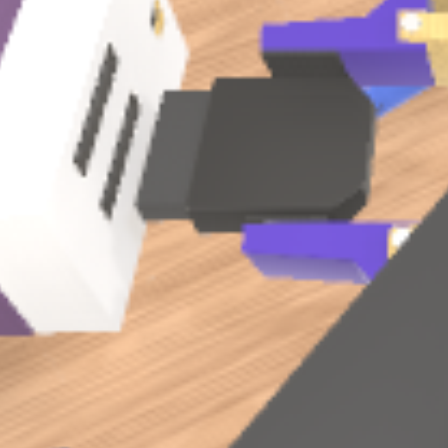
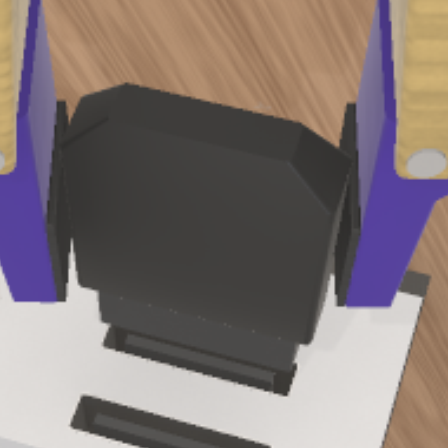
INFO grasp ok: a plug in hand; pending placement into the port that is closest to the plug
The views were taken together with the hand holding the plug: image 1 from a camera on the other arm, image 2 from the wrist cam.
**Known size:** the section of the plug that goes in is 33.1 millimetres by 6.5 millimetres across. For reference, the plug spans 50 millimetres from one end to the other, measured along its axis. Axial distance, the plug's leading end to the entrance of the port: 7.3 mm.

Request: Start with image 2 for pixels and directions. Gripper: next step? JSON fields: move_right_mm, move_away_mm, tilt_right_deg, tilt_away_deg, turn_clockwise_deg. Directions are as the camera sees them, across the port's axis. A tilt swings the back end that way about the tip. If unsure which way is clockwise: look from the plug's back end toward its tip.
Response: {"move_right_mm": 0.0, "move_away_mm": -0.1, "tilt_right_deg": 0, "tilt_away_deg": 0, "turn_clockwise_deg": 0}

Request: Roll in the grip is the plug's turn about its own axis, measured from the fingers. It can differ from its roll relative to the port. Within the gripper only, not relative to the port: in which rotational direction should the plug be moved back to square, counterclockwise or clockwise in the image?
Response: Counterclockwise

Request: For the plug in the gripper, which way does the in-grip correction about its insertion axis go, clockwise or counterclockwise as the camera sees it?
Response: counterclockwise

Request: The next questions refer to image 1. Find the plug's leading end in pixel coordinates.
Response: (153, 153)

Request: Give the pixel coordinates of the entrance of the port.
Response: (121, 153)

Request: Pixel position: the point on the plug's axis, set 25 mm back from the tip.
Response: (262, 152)

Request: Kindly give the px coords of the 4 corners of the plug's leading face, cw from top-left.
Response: (163, 89), (171, 106), (142, 221), (133, 205)

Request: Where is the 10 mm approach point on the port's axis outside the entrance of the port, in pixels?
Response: (164, 153)

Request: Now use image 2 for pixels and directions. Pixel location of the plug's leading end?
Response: (199, 331)

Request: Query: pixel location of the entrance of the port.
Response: (199, 355)

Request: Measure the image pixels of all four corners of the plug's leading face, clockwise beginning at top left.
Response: (112, 291), (301, 341), (290, 373), (100, 322)

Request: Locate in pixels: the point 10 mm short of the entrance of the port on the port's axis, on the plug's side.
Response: (199, 323)

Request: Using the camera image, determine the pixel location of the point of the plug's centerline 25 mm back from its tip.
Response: (202, 240)

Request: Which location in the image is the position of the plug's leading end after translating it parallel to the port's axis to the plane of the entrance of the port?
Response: (199, 354)

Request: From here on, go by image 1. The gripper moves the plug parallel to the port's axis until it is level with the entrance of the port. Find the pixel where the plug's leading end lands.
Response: (121, 154)
